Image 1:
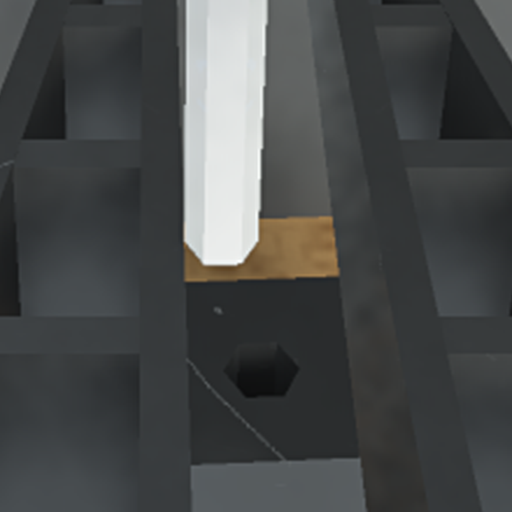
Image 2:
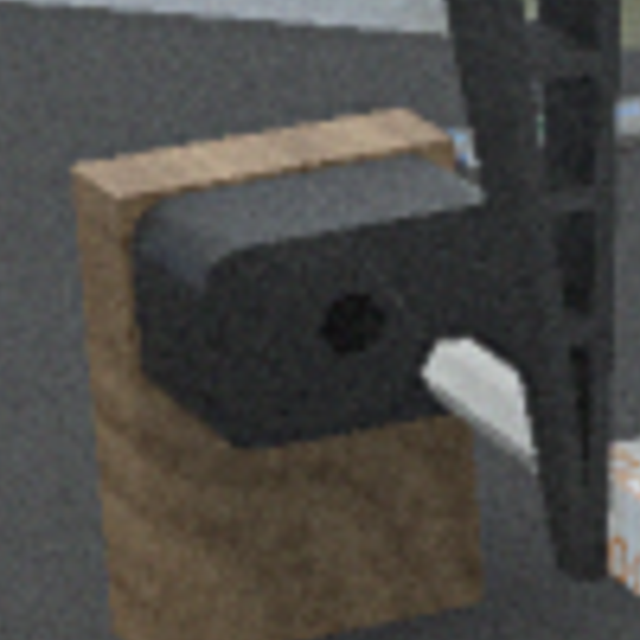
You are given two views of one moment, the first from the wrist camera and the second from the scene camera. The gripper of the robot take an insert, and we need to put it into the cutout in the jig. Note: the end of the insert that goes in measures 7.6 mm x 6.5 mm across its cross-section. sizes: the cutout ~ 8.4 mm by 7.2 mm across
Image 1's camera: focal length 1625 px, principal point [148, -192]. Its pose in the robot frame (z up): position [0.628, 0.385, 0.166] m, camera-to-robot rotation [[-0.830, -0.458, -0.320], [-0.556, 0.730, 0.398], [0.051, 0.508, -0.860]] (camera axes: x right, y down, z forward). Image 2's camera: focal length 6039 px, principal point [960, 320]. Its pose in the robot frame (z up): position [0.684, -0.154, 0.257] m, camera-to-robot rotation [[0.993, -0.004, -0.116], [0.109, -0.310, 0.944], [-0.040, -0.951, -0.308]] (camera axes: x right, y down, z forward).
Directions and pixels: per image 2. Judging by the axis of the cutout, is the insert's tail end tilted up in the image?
No
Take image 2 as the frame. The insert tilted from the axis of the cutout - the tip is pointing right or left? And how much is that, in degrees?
0°
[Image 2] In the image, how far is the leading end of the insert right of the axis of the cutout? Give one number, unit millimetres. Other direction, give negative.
4.7
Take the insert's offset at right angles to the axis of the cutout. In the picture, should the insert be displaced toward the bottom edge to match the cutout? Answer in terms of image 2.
No
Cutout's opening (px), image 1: [261, 369]
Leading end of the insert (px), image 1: [221, 240]
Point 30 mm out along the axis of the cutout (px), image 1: [272, 162]
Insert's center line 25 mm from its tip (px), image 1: [225, 45]
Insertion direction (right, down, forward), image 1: [0.00, 0.86, 0.51]
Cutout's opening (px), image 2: [352, 325]
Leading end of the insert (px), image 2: [453, 369]
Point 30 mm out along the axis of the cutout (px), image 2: [455, 394]
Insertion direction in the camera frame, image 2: [-0.46, -0.26, 0.85]
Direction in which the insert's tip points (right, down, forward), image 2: [-0.47, -0.28, 0.84]
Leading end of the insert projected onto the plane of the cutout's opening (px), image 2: [391, 327]
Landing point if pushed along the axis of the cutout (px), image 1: [217, 362]
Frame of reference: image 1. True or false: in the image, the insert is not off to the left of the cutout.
False
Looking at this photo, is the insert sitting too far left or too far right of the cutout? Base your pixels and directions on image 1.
It's sitting too far left.
